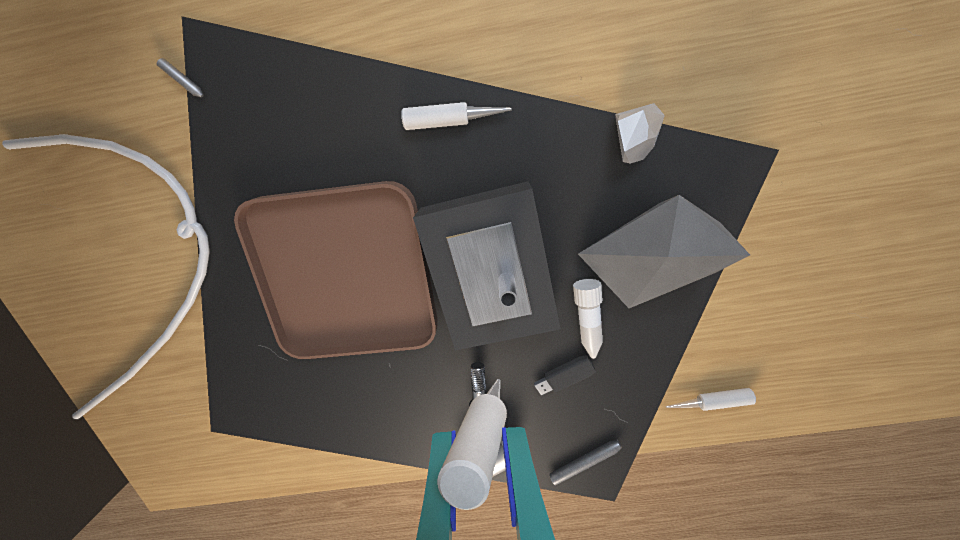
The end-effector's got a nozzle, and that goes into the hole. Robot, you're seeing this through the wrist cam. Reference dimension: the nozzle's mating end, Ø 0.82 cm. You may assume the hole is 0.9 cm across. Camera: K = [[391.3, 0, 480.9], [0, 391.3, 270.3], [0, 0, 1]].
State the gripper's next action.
Tilt the nozzle's back end 7° right and 16° away from the camera, pivoting on its tip. Move the nozzle 7 mm right. Then guide it straight in.
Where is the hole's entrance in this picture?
(508, 299)
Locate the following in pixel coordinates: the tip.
(498, 380)
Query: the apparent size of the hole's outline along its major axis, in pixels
14 px
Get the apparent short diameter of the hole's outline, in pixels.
13 px
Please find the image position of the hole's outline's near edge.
(508, 292)
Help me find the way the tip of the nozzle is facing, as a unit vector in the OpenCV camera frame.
[0.17, -0.10, 0.98]
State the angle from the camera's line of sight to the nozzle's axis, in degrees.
23°
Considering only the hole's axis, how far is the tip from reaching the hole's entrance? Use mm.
80 mm
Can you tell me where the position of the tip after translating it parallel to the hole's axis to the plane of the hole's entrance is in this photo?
(496, 300)
